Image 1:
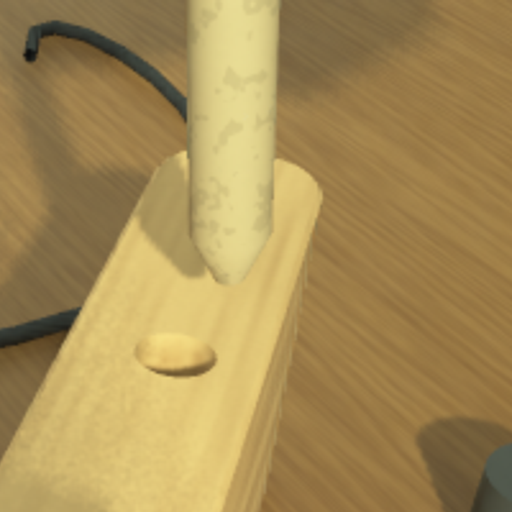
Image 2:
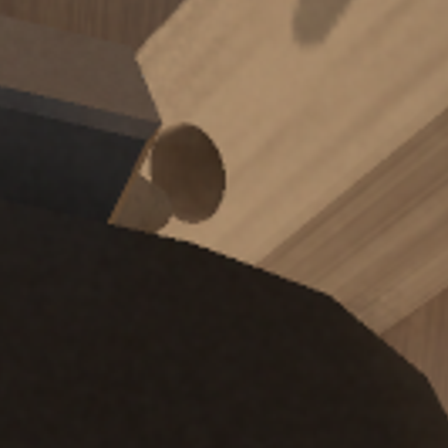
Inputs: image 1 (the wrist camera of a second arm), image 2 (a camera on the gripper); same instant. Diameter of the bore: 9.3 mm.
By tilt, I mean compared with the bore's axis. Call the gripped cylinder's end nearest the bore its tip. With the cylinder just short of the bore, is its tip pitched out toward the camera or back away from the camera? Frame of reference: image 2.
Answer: Out toward the camera

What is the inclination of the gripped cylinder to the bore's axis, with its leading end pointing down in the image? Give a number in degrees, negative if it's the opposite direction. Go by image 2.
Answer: 6

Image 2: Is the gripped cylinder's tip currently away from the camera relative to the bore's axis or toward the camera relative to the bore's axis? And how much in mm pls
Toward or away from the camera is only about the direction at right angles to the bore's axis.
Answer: Toward, 4.4 mm

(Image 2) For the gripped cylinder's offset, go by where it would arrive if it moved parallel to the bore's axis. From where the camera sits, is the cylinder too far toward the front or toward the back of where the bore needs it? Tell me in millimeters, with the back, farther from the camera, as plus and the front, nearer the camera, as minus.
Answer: -4.4 mm

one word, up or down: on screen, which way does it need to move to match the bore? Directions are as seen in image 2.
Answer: up

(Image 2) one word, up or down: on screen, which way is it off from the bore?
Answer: down

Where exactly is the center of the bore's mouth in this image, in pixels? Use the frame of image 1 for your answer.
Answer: (175, 355)

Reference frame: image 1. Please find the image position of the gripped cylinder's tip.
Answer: (229, 278)

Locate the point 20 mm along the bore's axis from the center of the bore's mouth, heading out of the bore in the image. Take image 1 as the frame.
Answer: (198, 179)

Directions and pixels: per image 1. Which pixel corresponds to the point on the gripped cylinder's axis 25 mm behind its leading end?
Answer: (232, 35)

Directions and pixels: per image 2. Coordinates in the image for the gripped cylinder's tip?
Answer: (159, 208)

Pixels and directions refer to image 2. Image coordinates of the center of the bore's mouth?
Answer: (186, 172)

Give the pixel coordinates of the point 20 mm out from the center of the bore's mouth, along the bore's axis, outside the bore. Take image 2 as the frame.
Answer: (23, 195)

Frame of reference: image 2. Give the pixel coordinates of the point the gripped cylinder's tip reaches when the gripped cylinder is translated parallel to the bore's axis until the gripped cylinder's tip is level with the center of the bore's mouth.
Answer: (228, 197)

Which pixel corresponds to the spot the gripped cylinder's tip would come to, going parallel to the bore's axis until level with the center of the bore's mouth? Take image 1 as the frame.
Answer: (218, 350)

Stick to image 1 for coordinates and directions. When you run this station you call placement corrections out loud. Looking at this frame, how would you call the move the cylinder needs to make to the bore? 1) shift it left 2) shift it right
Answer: 1

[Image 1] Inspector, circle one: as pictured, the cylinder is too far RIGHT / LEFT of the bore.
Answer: Right

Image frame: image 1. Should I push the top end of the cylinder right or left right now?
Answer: Right

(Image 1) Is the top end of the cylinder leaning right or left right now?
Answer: Left
